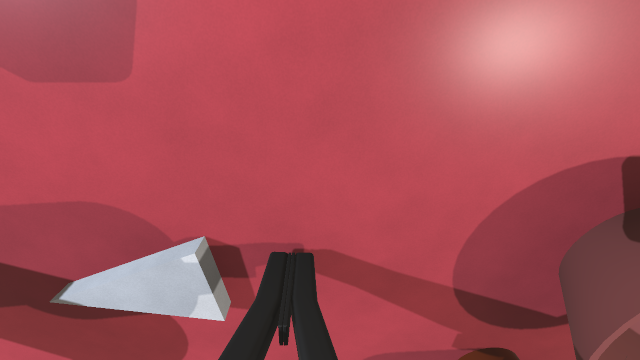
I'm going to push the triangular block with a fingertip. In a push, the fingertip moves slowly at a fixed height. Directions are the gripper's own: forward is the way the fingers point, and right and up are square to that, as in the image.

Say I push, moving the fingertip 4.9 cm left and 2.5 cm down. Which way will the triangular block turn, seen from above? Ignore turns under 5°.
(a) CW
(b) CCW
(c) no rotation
a

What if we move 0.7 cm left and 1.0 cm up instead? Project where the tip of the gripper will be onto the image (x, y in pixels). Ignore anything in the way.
(278, 246)

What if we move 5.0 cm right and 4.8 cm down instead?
(376, 321)

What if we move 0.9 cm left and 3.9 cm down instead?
(277, 309)
